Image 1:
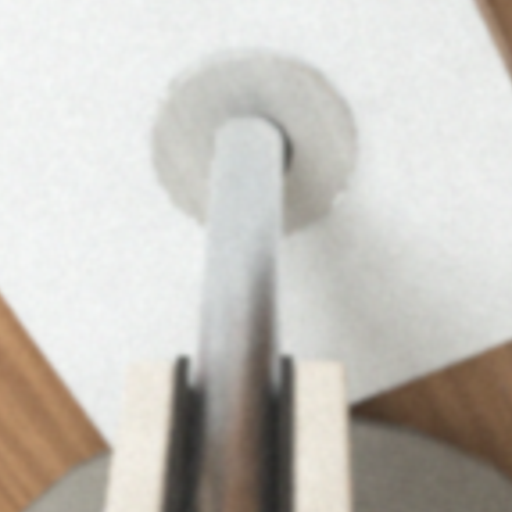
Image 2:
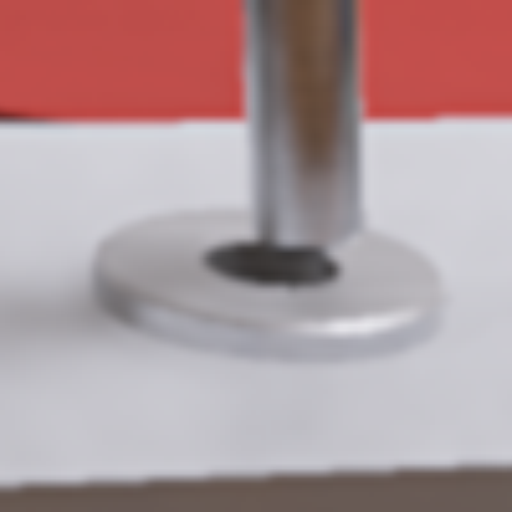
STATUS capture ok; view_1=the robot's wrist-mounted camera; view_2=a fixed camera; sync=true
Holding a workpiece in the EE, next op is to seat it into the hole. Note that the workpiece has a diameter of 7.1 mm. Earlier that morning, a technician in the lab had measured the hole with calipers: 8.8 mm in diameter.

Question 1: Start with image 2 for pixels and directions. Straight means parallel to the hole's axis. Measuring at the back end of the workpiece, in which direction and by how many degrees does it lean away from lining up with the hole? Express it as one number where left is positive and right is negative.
+7°

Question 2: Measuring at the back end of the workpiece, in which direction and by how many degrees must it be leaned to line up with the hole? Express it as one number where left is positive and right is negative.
-7°

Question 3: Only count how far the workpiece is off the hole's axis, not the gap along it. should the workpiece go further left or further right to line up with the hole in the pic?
further left
